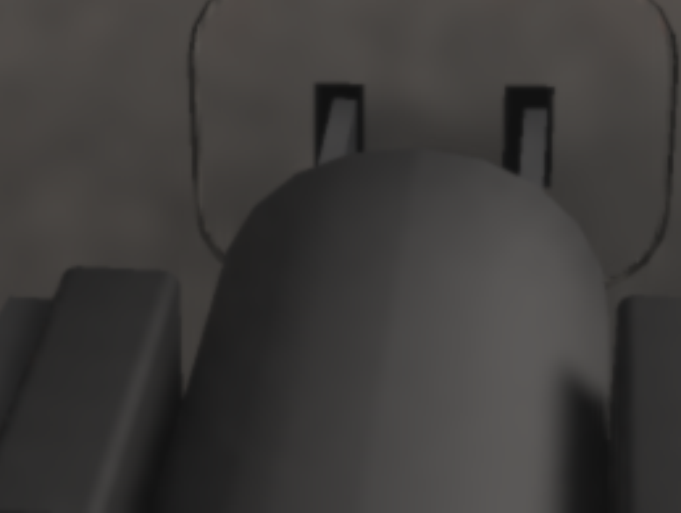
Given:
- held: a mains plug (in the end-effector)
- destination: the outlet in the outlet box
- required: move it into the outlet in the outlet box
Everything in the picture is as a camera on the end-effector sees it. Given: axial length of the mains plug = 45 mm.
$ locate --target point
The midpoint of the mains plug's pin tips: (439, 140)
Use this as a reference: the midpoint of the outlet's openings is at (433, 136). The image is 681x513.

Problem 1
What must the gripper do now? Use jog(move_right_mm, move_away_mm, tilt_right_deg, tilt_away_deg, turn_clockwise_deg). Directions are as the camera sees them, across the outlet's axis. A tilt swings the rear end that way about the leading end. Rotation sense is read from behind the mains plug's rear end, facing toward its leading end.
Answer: jog(-0.4, 0.0, 2, 0, -1)

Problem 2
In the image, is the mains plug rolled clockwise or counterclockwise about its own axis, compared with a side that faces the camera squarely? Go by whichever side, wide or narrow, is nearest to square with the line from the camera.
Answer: counterclockwise
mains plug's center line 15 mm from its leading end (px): (417, 295)
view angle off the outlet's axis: 36°
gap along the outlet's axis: 0.4 mm
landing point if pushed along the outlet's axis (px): (440, 136)
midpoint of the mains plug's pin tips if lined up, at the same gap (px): (433, 140)
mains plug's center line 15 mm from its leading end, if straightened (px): (428, 295)
